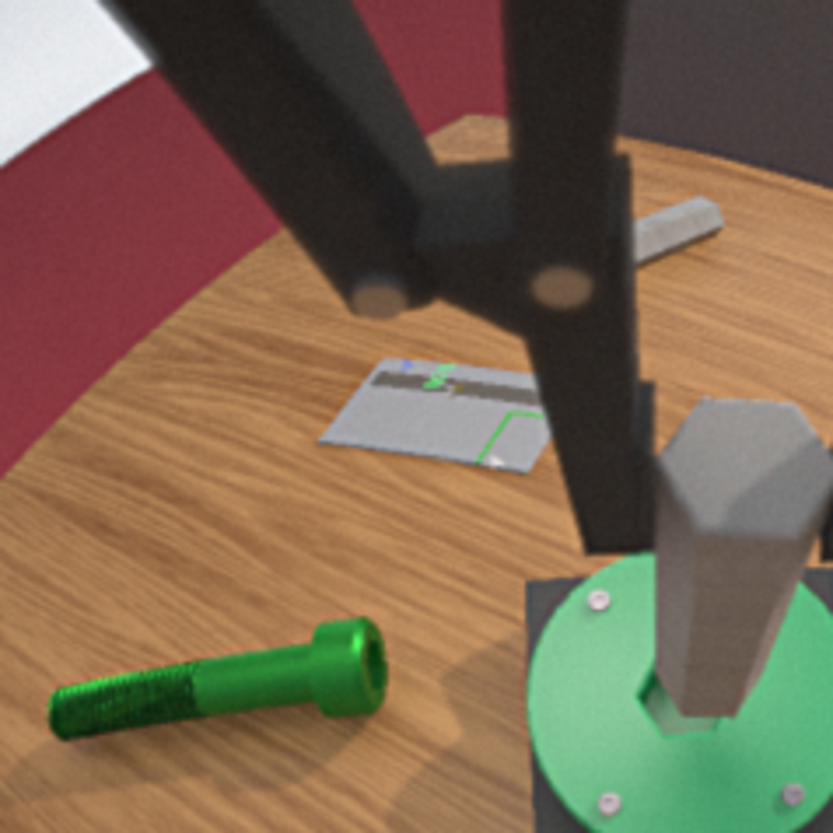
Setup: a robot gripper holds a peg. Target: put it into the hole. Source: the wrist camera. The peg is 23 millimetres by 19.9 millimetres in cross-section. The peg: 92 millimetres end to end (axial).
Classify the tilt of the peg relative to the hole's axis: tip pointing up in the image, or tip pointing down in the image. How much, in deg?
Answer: 0°

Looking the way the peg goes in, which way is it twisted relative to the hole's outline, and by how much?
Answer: Clockwise, 5°

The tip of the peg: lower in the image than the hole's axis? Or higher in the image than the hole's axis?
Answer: Lower

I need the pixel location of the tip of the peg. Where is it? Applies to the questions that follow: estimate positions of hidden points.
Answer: [708, 674]

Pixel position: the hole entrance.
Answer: [683, 694]

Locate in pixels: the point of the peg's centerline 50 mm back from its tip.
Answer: [725, 589]

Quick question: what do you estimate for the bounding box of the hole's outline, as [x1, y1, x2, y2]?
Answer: [639, 655, 727, 734]

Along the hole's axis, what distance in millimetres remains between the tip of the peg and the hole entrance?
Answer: Unclear from this far: probably 28 to 53 mm. A closer look would settle it.

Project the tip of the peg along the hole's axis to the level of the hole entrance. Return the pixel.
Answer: [700, 717]
